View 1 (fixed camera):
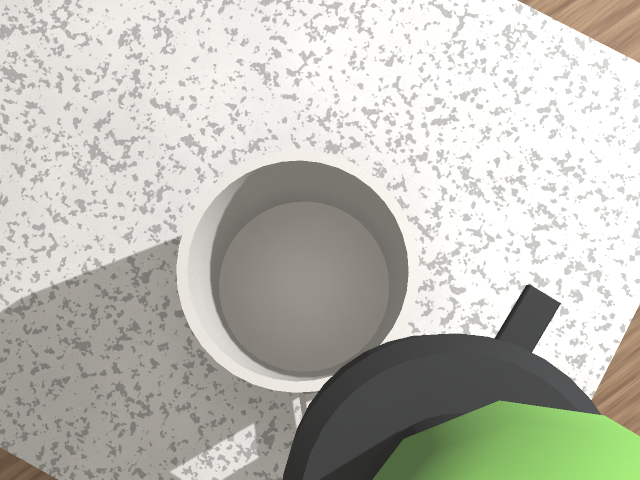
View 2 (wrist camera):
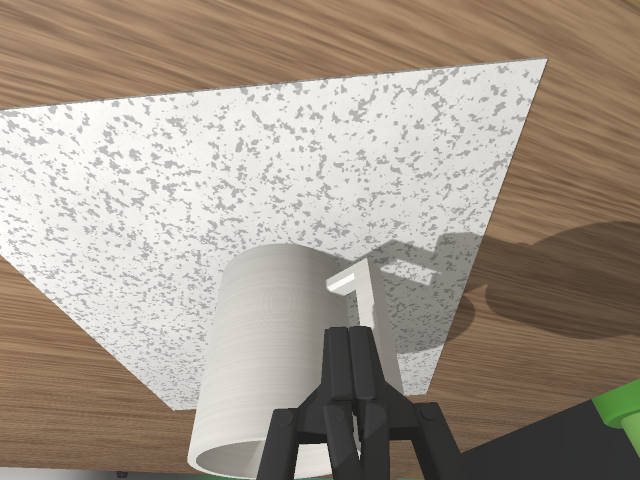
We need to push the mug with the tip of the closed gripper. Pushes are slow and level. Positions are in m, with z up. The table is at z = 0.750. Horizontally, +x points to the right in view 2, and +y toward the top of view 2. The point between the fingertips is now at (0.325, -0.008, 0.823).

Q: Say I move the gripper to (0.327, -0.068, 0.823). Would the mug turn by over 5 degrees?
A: Yes

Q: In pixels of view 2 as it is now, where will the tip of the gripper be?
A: (345, 396)

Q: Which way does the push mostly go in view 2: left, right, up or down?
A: down

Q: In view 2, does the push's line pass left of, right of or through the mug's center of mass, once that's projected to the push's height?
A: Right of it

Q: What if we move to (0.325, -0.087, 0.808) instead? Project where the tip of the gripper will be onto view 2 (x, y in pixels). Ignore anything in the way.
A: (337, 383)

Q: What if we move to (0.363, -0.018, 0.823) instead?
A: (442, 347)

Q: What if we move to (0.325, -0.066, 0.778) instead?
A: (335, 316)

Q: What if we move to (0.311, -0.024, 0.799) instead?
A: (309, 308)
